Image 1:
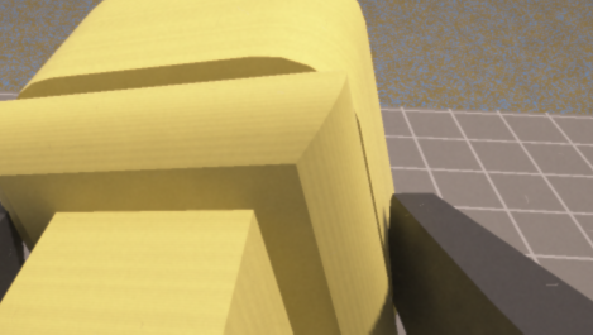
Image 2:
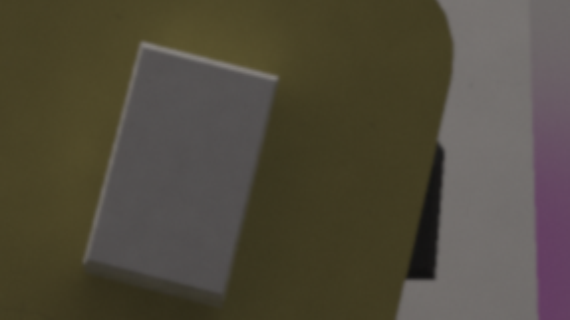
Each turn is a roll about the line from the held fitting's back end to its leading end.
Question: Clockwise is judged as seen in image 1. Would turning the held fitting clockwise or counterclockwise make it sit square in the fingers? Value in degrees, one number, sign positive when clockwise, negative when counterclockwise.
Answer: 15

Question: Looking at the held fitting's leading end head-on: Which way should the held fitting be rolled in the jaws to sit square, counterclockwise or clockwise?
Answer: Counterclockwise

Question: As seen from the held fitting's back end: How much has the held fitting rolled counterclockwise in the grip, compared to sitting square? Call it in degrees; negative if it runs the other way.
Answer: 15
